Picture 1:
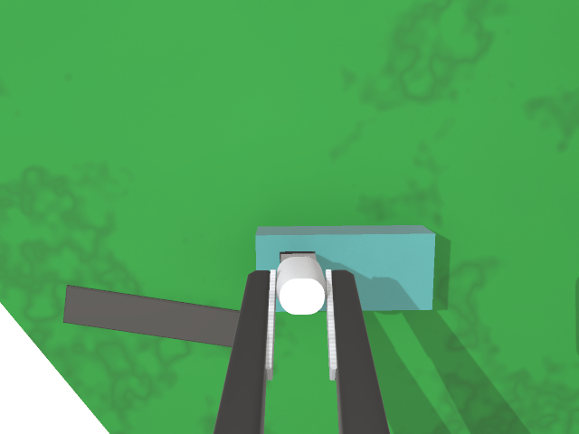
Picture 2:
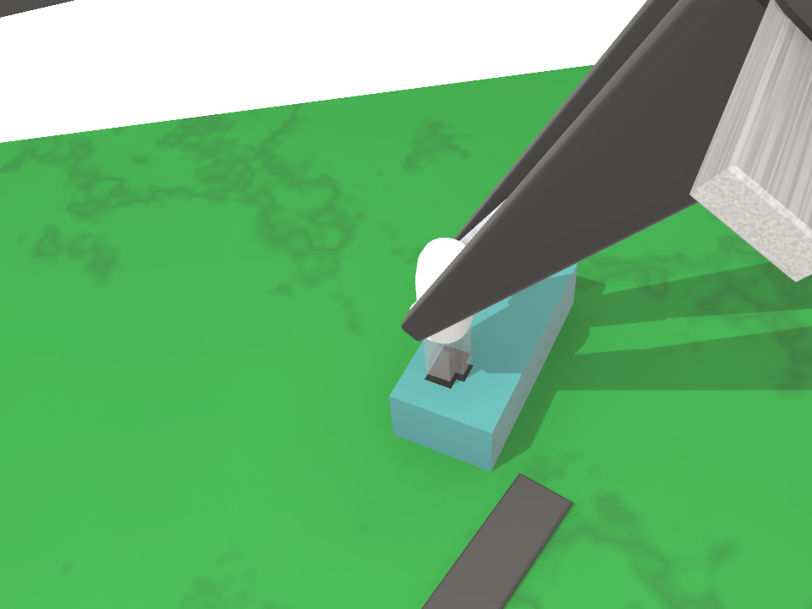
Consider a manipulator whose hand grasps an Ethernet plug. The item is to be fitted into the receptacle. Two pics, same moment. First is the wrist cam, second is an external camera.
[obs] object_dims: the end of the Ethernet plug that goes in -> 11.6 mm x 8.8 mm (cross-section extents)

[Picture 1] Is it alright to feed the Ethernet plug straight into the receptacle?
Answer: Yes. It's lined up and straight, so slide it straight in.
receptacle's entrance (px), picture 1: (297, 261)
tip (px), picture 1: (297, 262)
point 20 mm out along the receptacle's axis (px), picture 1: (299, 277)
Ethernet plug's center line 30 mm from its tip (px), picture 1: (301, 288)
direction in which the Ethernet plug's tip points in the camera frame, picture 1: [-0.02, -0.16, 0.99]
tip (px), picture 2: (447, 361)
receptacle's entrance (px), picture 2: (447, 366)
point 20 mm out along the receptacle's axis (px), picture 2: (446, 314)
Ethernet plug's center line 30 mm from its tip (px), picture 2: (444, 279)
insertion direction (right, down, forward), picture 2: [0.05, 0.67, 0.74]
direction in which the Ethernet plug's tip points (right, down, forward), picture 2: [0.06, 0.67, 0.74]
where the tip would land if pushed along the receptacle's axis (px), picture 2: (447, 366)
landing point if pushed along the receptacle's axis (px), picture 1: (297, 261)
